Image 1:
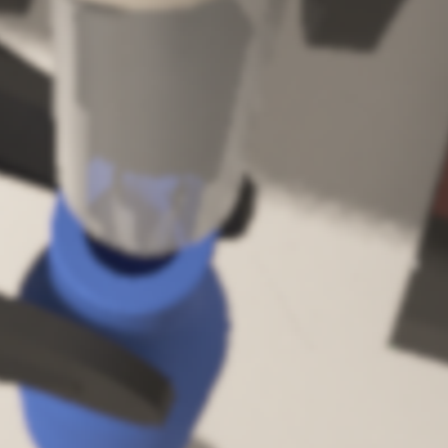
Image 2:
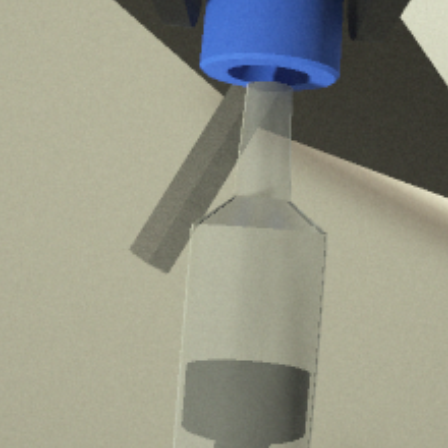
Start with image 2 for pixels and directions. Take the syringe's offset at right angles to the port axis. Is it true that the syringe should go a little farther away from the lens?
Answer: No

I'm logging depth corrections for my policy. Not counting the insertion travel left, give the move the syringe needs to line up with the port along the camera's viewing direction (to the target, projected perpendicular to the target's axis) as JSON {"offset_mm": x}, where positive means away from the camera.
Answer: {"offset_mm": -1}

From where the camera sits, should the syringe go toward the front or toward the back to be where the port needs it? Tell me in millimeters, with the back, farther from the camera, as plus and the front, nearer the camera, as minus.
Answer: -1 mm
